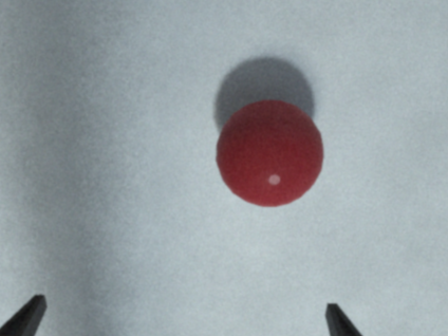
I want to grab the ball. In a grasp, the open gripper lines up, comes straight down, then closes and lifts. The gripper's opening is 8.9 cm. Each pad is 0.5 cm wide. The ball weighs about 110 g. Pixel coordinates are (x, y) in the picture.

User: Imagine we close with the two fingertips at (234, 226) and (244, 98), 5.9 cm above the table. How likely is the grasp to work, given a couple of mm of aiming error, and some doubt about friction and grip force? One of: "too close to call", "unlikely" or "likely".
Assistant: unlikely
